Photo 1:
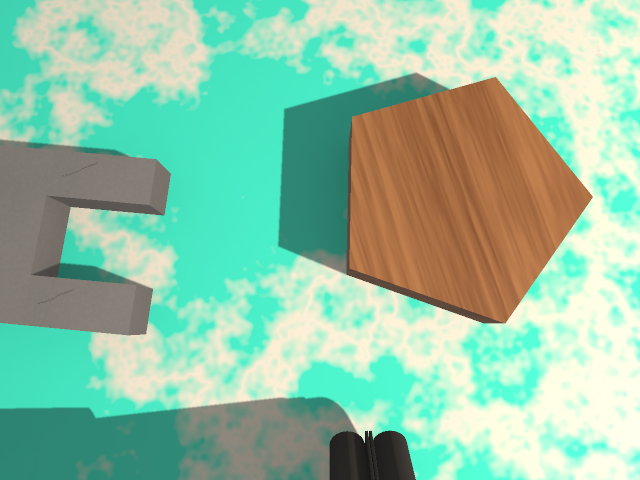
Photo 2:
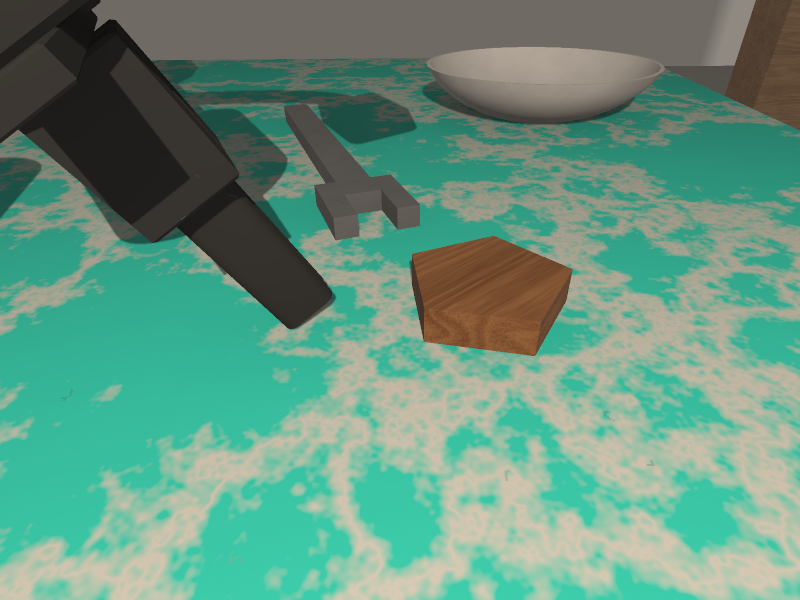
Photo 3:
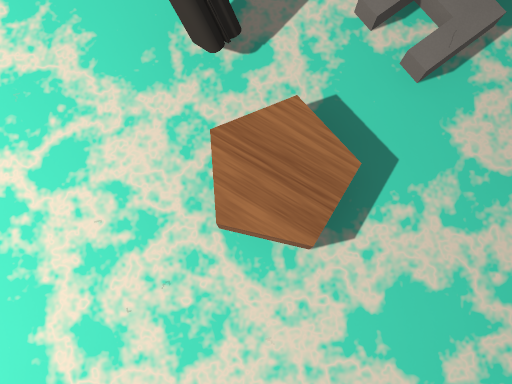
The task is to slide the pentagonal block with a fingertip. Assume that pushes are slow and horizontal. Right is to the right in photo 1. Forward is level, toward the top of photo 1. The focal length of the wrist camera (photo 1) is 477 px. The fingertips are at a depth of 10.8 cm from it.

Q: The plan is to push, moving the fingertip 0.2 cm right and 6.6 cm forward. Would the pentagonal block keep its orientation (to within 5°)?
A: No.
